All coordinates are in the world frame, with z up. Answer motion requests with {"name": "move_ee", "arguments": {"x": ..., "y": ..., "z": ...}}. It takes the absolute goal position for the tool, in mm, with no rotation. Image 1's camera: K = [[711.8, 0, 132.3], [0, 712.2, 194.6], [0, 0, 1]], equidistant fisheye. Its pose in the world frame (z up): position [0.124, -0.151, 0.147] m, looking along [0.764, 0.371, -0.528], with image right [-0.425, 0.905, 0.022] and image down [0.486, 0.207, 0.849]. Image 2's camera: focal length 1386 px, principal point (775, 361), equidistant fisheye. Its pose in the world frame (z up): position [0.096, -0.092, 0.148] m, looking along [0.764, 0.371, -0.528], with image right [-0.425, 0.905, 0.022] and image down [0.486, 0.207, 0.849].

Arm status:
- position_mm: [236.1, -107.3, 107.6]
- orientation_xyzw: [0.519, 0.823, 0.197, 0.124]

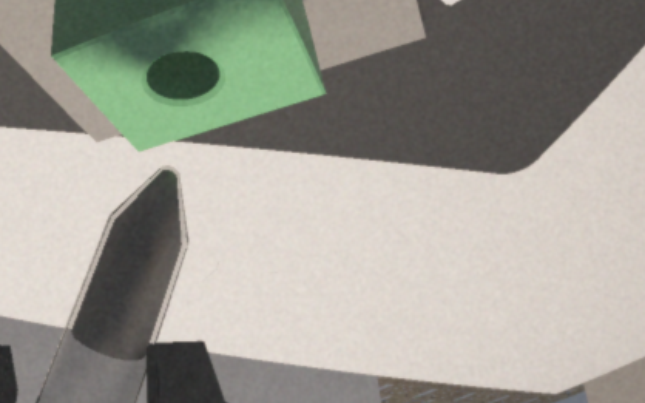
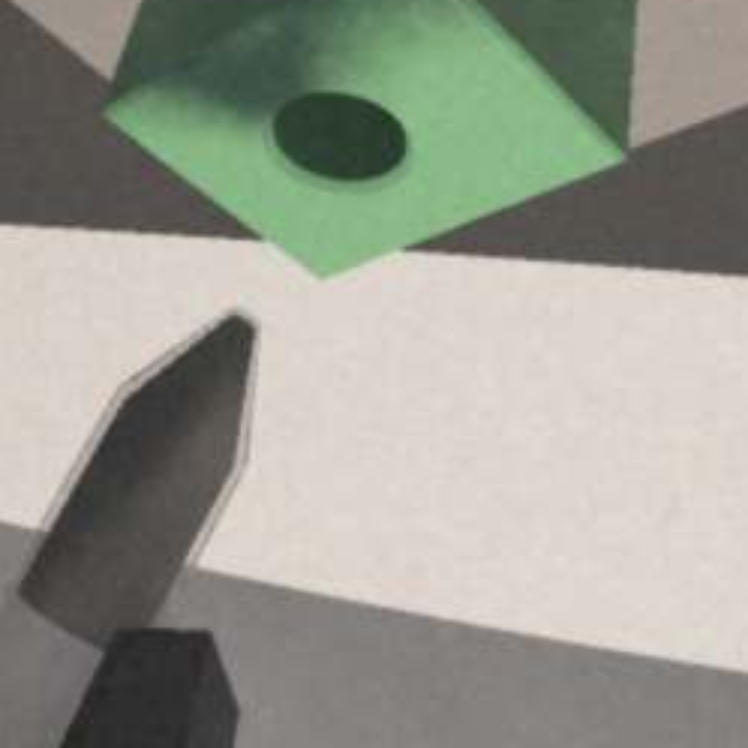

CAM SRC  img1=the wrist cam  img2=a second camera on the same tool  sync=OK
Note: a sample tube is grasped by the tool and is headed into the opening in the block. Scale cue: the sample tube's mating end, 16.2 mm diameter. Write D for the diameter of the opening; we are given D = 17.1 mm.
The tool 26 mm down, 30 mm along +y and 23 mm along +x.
{"name": "move_ee", "arguments": {"x": 259.1, "y": -77.3, "z": 81.6}}
